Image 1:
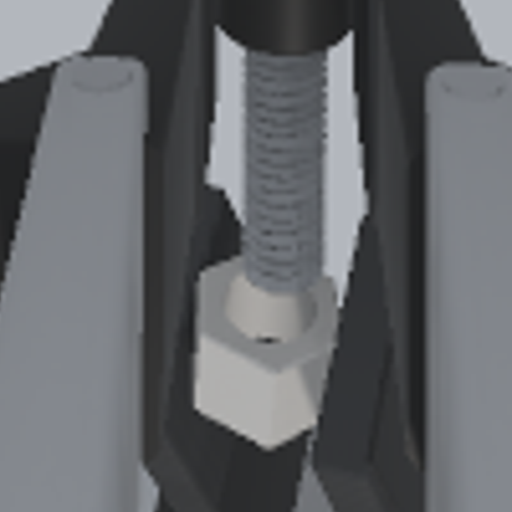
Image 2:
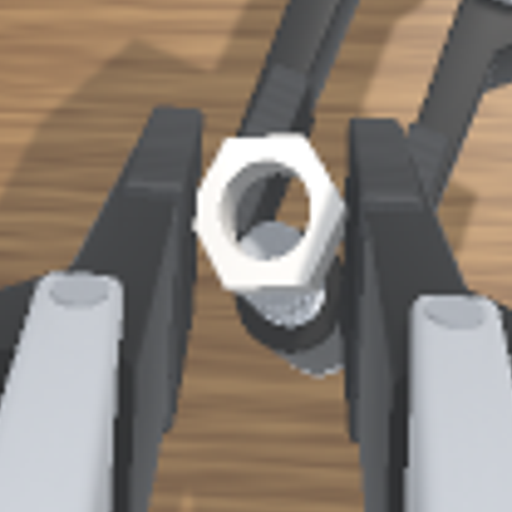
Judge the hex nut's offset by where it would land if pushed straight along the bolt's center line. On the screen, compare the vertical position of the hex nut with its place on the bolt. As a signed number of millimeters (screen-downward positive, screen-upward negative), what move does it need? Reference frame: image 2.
+4.8 mm
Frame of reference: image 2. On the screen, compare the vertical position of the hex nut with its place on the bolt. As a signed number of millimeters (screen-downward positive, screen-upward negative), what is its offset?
-4.8 mm
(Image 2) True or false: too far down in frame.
False
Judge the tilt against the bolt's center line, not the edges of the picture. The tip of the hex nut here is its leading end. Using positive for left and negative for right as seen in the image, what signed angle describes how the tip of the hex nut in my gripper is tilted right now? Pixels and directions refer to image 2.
-5°
